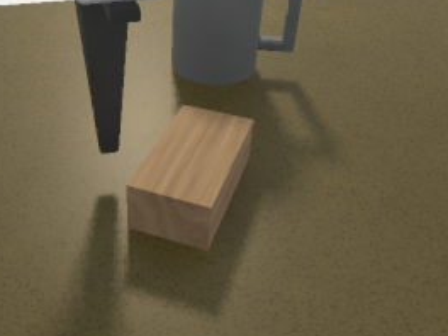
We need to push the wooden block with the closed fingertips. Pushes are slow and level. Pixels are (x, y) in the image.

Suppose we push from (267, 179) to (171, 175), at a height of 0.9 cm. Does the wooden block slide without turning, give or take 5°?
No.
